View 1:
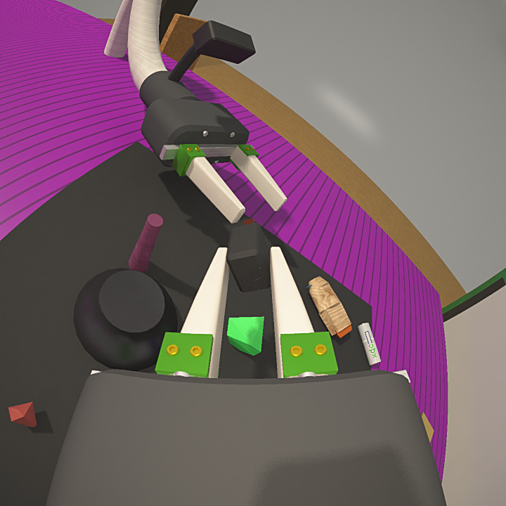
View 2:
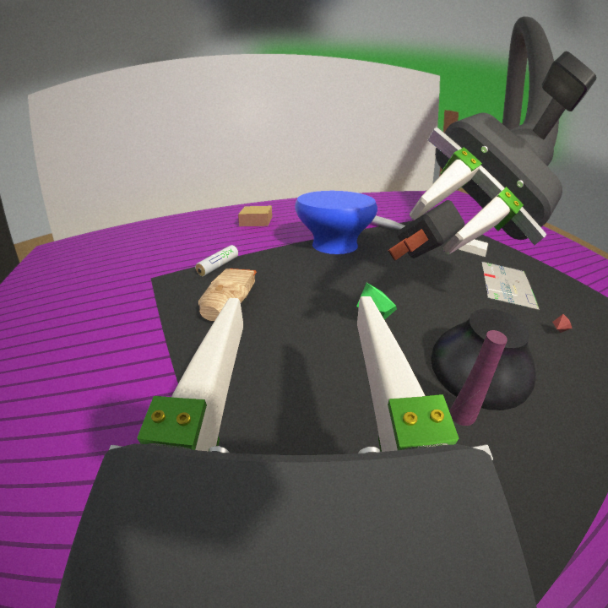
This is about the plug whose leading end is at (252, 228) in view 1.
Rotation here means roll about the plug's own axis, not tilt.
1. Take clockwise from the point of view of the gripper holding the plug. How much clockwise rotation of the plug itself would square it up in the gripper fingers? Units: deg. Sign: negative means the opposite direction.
+15.6

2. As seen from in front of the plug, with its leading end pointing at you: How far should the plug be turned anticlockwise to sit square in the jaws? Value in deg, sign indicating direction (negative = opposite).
+15.6

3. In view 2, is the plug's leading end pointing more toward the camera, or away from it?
toward
